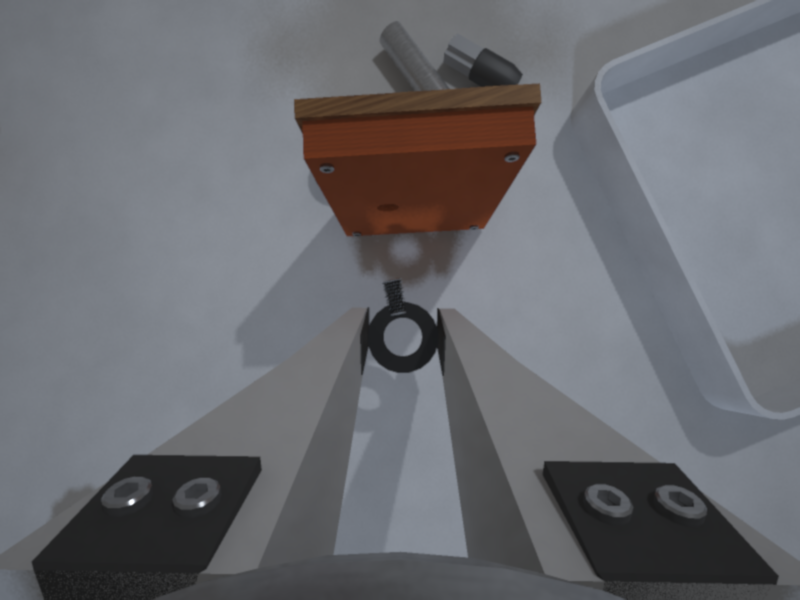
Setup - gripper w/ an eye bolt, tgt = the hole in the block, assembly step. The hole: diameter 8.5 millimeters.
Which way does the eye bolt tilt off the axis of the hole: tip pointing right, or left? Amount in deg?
8.4 degrees left
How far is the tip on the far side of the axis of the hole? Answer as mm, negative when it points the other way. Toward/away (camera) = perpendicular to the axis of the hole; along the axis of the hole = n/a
1.4
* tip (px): [391, 280]
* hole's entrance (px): [388, 207]
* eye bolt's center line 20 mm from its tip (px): [401, 332]
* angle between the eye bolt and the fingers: 70.8 degrees
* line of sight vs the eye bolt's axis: 84.8 degrees
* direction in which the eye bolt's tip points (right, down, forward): [-0.19, -0.98, 0.02]
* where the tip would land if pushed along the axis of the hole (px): [388, 209]
